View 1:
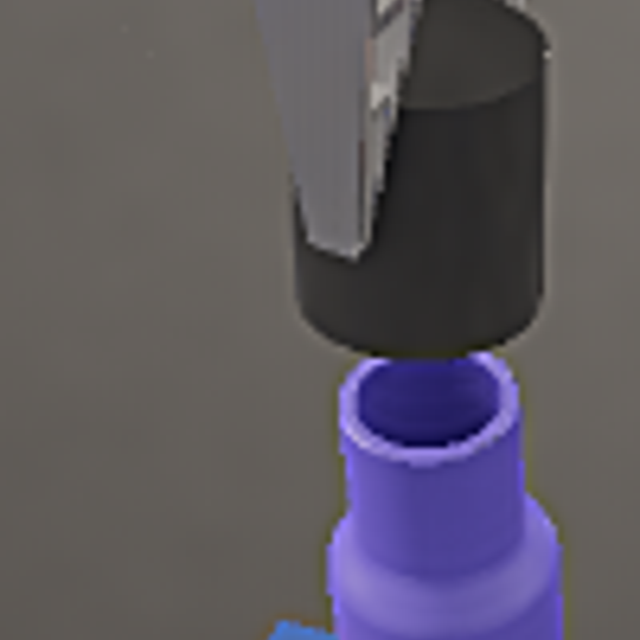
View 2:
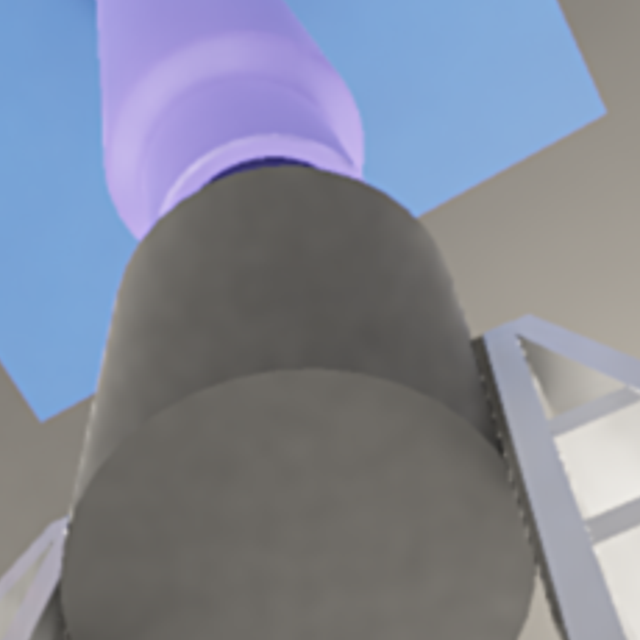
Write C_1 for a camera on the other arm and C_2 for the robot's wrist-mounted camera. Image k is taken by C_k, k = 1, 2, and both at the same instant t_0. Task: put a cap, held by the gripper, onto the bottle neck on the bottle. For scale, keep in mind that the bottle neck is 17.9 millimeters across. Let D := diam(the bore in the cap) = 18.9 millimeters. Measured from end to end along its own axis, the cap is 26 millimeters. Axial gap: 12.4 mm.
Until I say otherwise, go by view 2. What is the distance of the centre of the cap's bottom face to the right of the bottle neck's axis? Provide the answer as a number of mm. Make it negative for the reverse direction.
-0.7
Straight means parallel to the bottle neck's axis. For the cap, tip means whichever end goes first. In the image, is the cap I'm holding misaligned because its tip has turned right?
Yes
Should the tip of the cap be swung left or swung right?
It should be swung left.
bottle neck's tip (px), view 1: [428, 398]
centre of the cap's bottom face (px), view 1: [419, 294]
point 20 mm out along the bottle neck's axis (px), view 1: [413, 235]
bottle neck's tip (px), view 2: [269, 246]
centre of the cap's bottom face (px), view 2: [286, 323]
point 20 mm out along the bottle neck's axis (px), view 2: [313, 368]
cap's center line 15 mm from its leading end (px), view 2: [294, 452]
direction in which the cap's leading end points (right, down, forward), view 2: [-0.07, -0.28, 0.96]
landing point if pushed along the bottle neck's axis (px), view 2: [262, 253]
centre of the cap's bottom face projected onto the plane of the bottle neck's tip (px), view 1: [429, 392]
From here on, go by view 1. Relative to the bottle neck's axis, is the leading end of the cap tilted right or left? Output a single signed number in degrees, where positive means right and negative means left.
-4
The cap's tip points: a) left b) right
a
